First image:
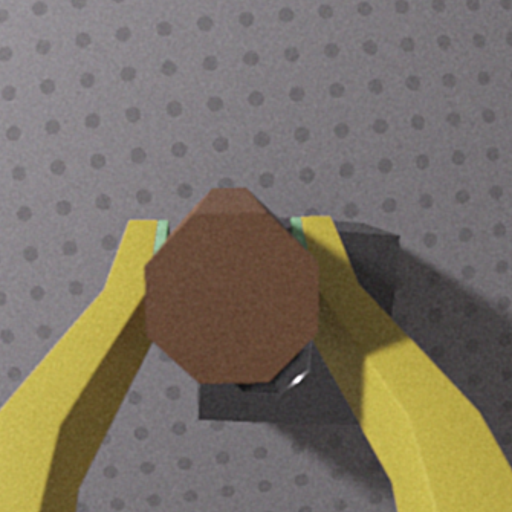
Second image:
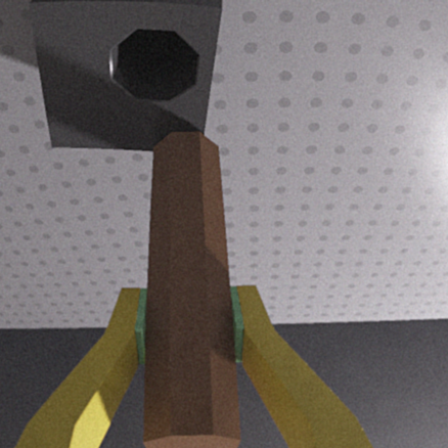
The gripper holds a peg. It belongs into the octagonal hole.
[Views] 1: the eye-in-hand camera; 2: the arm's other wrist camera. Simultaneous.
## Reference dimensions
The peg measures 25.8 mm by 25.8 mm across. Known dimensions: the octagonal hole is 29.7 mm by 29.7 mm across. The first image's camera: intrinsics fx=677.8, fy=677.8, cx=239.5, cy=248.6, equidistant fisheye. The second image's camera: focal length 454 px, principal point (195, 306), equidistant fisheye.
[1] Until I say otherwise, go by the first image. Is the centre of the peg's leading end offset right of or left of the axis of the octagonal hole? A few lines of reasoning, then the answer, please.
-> Tip at (230, 228), octagonal hole at (265, 350)
Gap along the axis ≈ 2.7 mm
Pushed straight in, it lands at (229, 228)
Its miss has a component of 35.7 px left
Scale that way ≈ 3.1 px/mm
Offset = 35.7 / 3.1 = 11.5 mm
Answer: Left
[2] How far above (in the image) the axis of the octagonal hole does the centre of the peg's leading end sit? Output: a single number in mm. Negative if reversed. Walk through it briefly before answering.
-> Tip at (230, 228), octagonal hole at (265, 350)
Gap along the axis ≈ 2.7 mm
Pushed straight in, it lands at (229, 228)
Its miss has a component of 123.6 px up in the image
Scale that way ≈ 3.05 px/mm
Offset = 123.6 / 3.05 = 40.5 mm
Answer: 40.5
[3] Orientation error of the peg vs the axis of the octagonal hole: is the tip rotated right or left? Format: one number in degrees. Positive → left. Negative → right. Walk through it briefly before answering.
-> Tip at (230, 228)
50 mm back along its center line: (230, 248)
If it were straight, that would be at (241, 248)
The difference has a component of 11.2 px left
At about 4.16 px/mm, that's 11.2 / 4.16 = 2.7 mm
Its back end leans asin(2.7 / 50) = 3° that way, so its tip points right
Answer: -3
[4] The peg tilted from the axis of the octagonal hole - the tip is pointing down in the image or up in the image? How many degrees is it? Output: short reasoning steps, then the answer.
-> Tip at (230, 228)
50 mm back along its center line: (230, 248)
If it were straight, that would be at (241, 248)
The difference has a component of 0.2 px down in the image
At about 4.14 px/mm, that's 0.2 / 4.14 = 0.0 mm
Its back end leans asin(0.0 / 50) = 0° that way
Answer: 0°
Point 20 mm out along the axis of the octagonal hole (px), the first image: (272, 368)
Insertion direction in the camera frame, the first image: [-0.07, -0.12, 0.99]
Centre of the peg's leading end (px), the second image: (186, 156)
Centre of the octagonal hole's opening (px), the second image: (154, 67)
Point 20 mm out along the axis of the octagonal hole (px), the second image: (148, 98)
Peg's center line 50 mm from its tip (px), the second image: (188, 256)
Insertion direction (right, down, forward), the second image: [0.03, -0.87, 0.49]
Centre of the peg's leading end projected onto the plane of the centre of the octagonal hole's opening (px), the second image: (186, 152)
